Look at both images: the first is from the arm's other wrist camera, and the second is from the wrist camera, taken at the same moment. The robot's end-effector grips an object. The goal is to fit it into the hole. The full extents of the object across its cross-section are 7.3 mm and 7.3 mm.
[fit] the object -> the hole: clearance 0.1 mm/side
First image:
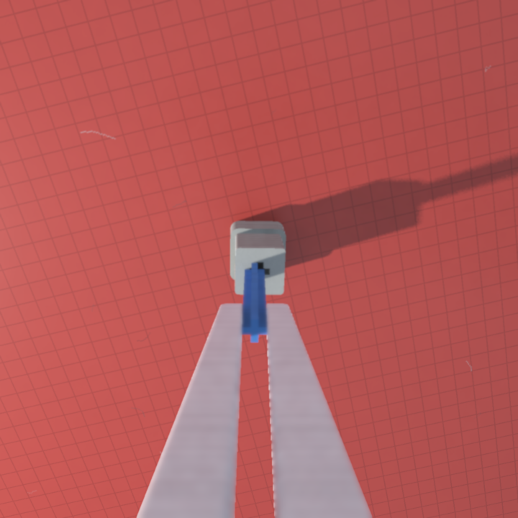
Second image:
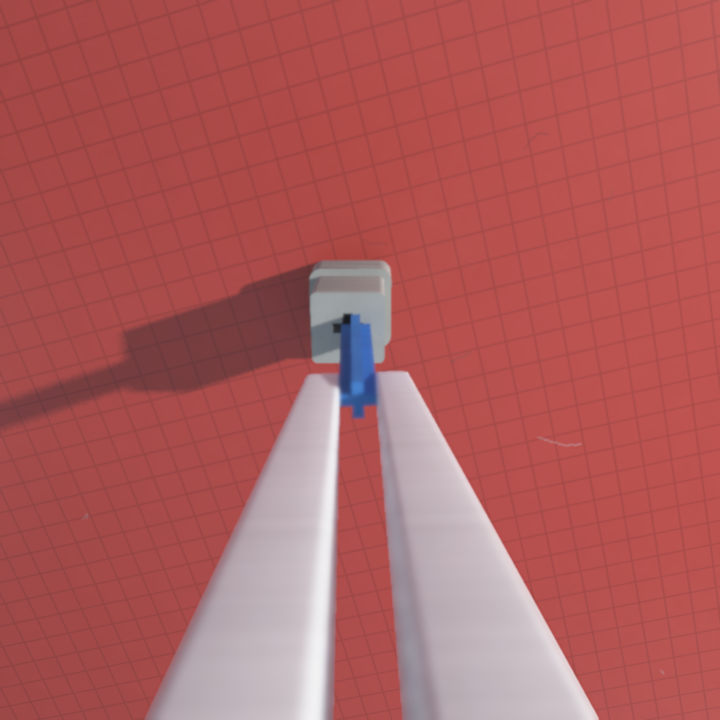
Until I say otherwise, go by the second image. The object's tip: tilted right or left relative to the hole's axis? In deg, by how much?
Left, 2 degrees

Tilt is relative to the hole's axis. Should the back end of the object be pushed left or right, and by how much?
Left, 2°
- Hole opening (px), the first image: [259, 271]
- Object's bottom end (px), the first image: [254, 272]
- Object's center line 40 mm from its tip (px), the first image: [254, 319]
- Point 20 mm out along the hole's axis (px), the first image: [262, 292]
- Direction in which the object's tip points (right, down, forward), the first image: [0.00, -0.32, 0.95]
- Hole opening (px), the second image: [347, 328]
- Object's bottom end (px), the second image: [355, 328]
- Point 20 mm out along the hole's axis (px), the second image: [344, 353]
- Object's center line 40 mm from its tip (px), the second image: [357, 385]
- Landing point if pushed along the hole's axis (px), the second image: [355, 327]
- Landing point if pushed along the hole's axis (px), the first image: [254, 271]
